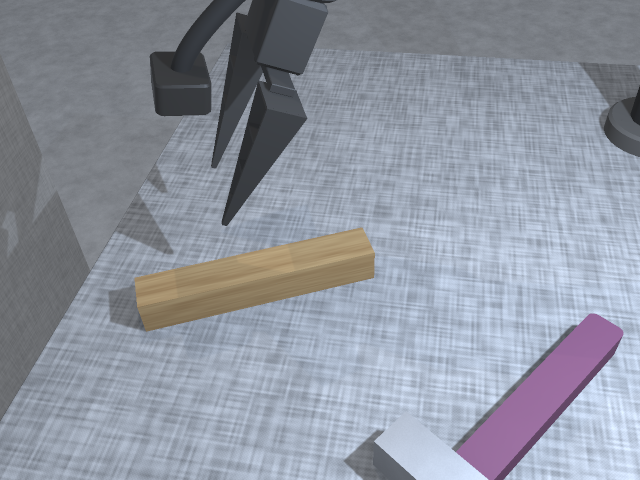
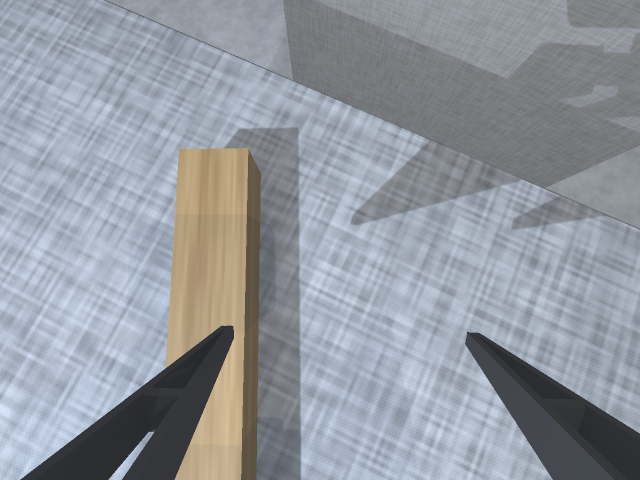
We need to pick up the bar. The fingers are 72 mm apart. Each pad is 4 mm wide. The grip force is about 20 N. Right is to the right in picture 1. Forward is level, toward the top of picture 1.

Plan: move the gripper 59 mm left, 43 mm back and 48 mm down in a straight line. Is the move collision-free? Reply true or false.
false
